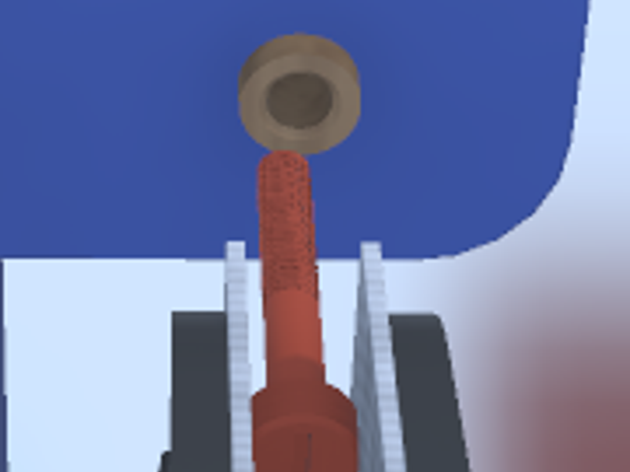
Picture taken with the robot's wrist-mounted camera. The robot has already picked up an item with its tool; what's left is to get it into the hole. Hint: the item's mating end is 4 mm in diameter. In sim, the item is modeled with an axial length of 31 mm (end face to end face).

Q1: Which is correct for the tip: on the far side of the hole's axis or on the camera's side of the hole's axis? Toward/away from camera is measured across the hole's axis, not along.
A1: Far side
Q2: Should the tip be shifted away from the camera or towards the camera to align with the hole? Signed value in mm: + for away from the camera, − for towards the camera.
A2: -5.5
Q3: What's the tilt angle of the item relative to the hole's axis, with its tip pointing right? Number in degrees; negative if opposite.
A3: 0
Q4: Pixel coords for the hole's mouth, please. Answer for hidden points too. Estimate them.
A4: (300, 105)
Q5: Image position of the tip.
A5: (283, 170)
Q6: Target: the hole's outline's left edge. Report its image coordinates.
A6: (266, 108)
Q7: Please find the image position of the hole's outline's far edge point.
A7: (301, 133)
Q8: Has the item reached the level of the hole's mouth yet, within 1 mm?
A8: Yes
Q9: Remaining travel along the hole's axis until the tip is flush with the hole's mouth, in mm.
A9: 0.1 mm
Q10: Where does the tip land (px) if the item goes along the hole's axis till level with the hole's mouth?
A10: (282, 169)
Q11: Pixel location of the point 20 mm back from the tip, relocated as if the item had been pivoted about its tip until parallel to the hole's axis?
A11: (293, 346)
